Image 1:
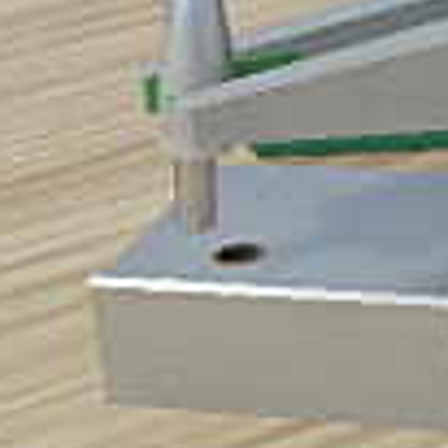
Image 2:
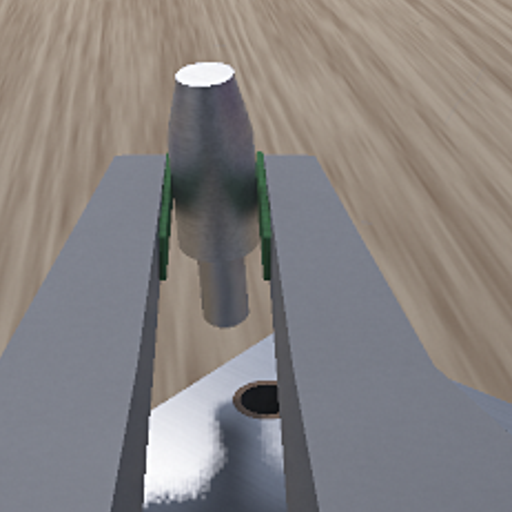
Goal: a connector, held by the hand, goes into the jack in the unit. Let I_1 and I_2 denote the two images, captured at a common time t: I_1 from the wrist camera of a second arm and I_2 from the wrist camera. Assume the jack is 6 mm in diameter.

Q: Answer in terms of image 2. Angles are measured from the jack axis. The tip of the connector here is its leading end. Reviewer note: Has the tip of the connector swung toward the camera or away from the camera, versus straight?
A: The tip has swung 7° away from the camera.
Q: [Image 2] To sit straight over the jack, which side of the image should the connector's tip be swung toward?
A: Left
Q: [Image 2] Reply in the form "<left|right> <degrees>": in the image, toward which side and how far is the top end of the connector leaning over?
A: left 3
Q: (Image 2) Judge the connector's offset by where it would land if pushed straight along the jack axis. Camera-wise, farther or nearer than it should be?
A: Farther
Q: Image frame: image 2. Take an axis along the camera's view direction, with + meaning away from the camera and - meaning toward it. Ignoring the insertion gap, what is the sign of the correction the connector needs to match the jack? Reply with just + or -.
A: -
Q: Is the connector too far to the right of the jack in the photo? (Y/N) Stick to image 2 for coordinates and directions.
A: N
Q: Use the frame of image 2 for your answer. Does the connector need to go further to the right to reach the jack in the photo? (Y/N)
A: Y
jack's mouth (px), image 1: (237, 254)
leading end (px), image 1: (196, 226)
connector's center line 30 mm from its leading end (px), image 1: (195, 3)
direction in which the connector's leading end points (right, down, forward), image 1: [-0.02, 0.97, 0.25]
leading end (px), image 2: (226, 318)
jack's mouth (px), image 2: (266, 399)
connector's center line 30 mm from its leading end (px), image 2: (205, 87)
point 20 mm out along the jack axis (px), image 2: (263, 240)
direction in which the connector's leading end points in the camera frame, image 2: [0.08, 0.91, 0.41]
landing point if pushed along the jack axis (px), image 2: (227, 371)
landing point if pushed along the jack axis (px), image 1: (204, 278)
